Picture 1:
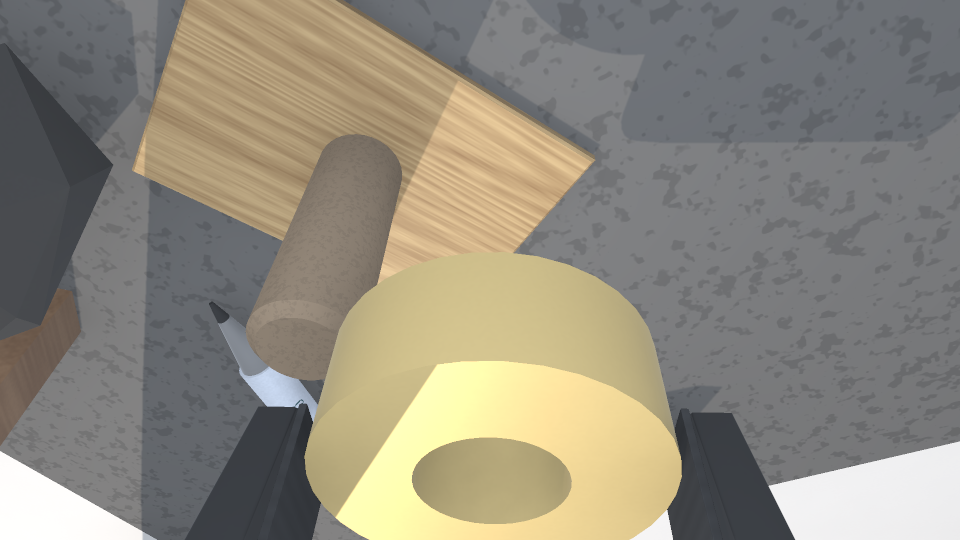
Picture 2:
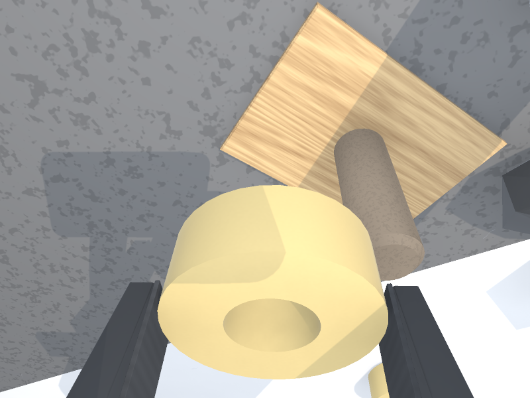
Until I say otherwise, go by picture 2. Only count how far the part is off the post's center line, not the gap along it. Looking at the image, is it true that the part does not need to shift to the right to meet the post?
No
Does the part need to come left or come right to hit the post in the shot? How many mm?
Right, 30.7 mm
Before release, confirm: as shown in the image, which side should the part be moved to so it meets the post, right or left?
Right
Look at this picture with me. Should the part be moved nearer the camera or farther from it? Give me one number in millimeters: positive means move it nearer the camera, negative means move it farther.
-8.4 mm
